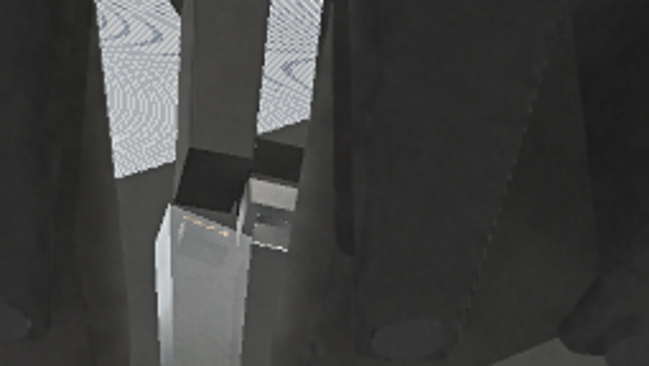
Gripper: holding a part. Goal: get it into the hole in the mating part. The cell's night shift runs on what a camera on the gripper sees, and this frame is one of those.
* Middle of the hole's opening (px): (279, 234)
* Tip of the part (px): (203, 223)
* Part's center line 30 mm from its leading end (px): (201, 322)
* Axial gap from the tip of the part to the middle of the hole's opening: 1.0 mm
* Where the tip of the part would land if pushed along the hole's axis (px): (203, 220)
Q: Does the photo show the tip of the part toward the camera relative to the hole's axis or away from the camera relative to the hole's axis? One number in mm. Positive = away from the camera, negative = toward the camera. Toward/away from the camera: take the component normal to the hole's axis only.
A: -2.4
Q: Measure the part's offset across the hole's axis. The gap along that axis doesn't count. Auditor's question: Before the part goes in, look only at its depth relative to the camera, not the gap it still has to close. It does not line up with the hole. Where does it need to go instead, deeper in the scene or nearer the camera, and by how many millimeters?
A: Deeper in the scene, 2.4 mm
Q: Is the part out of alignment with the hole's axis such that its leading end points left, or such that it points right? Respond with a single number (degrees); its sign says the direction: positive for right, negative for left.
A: -0.9
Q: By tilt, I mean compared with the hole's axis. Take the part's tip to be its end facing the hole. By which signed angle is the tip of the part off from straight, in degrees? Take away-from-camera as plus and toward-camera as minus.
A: +5.7°
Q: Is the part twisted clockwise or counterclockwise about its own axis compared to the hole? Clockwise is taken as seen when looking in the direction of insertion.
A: Clockwise
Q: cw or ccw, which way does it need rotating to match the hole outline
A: ccw
